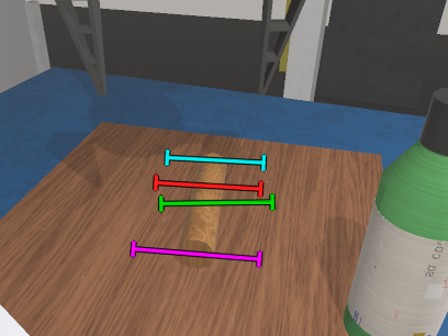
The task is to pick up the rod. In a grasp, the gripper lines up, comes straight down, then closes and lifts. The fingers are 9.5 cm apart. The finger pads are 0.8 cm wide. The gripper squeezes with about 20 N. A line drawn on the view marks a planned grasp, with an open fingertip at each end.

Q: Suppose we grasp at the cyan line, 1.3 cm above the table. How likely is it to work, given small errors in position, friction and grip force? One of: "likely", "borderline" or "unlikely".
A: unlikely
